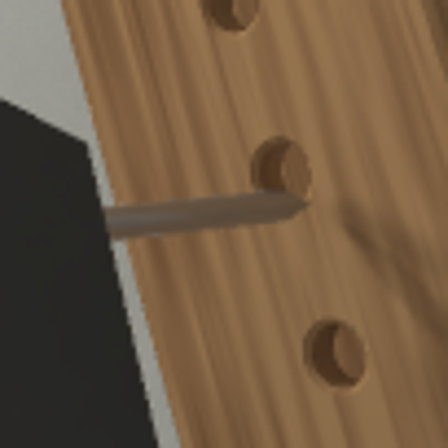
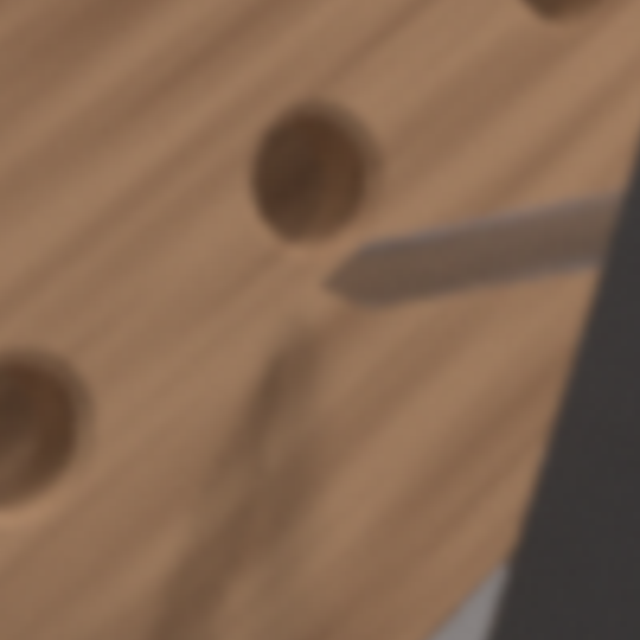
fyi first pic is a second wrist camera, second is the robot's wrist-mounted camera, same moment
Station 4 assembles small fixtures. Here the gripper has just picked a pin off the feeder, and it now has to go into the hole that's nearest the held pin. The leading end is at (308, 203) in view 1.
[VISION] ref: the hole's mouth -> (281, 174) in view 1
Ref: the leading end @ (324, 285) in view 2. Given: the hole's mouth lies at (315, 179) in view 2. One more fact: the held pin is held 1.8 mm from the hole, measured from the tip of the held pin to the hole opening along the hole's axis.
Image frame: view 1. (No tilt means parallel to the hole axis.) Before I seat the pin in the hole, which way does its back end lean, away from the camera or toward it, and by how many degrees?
Away from the camera, by 2 degrees.
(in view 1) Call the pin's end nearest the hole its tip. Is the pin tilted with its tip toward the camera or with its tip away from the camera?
It's tilted 2° with its tip toward the camera.
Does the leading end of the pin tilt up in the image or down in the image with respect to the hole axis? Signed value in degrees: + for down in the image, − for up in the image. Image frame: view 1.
2
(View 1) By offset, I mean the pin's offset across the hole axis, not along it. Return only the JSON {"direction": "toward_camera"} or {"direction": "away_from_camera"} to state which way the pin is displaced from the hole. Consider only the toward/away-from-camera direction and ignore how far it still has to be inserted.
{"direction": "toward_camera"}
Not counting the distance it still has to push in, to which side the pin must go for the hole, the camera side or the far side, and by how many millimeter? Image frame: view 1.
To the far side, 3.2 mm.
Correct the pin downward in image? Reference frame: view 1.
No
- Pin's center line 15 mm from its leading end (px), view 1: (190, 215)
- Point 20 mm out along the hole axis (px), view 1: (130, 196)
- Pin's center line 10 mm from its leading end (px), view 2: (467, 256)
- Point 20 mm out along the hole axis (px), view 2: (608, 134)
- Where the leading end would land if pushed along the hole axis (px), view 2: (300, 287)
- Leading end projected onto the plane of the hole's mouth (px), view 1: (321, 201)
